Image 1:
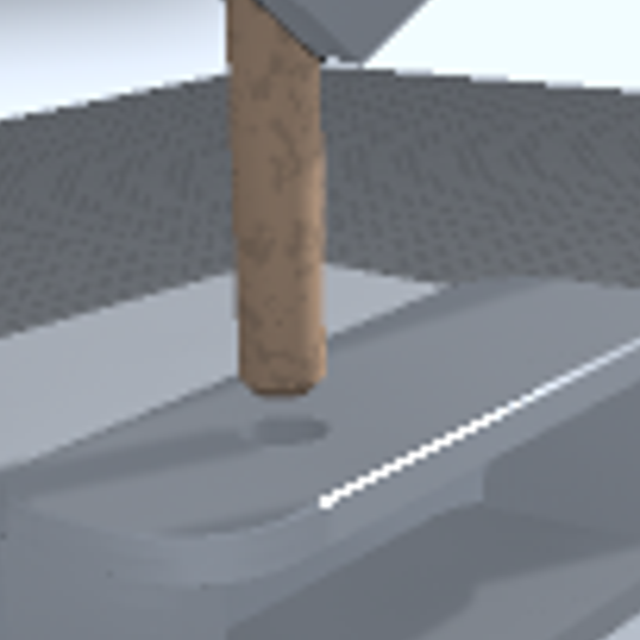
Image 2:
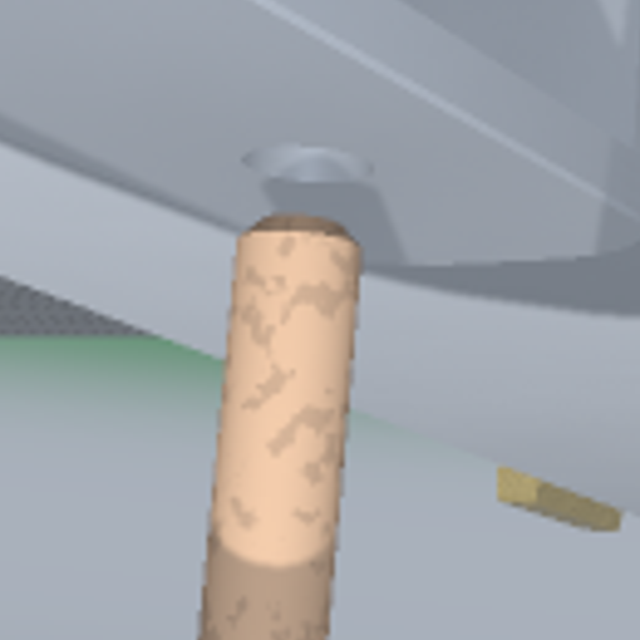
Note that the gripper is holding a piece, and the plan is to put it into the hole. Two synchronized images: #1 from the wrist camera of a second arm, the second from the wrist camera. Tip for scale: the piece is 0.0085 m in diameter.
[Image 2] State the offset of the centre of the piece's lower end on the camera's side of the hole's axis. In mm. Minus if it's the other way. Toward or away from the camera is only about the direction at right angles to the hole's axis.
-0.1
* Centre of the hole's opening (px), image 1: (285, 430)
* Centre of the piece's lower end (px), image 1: (282, 390)
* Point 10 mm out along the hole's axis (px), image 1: (282, 332)
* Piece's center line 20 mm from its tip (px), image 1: (277, 185)
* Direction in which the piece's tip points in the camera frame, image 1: [0.07, 0.89, 0.45]
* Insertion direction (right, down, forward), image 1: [0.07, 0.89, 0.45]
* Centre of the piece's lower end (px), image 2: (301, 224)
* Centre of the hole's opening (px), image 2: (308, 165)
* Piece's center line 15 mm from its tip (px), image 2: (281, 444)
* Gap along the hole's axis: 4.1 mm
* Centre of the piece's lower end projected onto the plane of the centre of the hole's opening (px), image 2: (306, 165)
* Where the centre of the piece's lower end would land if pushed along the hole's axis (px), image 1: (283, 430)
